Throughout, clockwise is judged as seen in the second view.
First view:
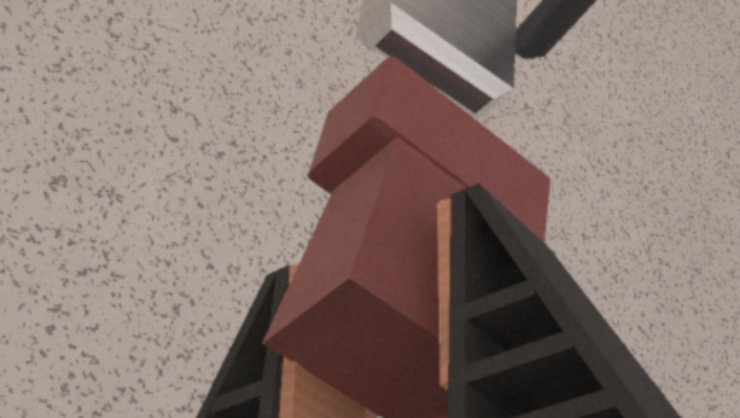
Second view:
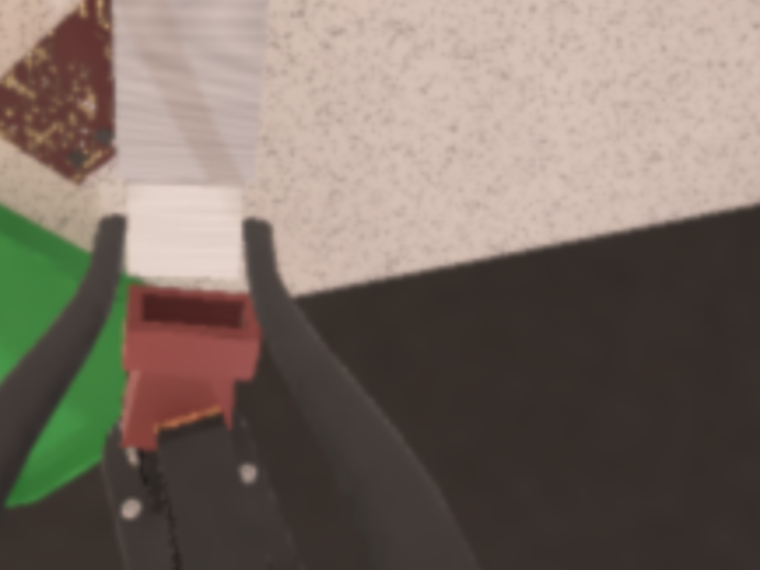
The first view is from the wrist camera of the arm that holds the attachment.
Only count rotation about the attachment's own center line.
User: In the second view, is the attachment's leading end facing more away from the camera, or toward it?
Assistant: toward
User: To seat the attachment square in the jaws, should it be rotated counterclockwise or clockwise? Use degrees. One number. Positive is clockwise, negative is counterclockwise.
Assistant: -15
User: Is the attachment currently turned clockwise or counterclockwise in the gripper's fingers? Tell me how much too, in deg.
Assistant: clockwise, 15 degrees
